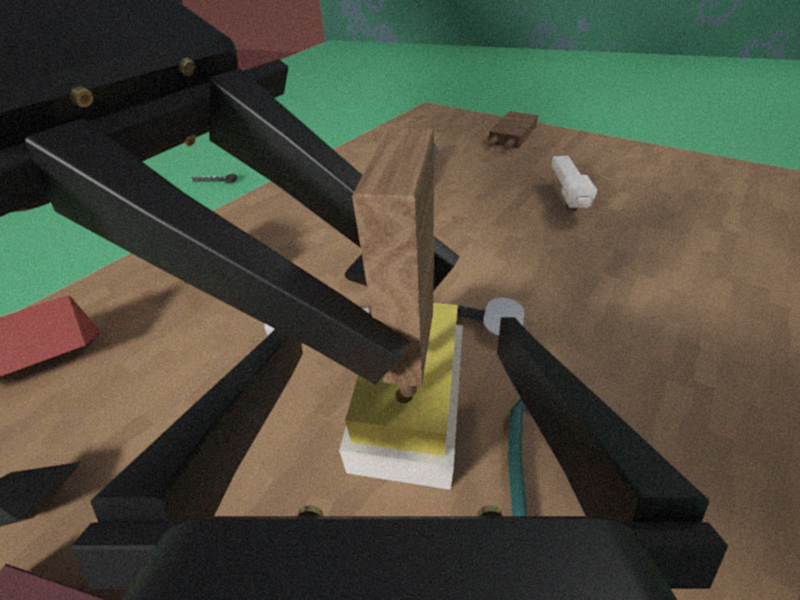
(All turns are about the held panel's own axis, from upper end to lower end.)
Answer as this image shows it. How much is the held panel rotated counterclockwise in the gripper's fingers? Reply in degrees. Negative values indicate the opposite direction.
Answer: 15
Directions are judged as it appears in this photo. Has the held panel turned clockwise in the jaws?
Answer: no
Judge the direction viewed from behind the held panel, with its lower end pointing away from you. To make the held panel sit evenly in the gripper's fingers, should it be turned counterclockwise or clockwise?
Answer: clockwise
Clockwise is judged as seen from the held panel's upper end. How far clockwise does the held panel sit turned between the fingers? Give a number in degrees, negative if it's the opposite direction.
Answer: -15
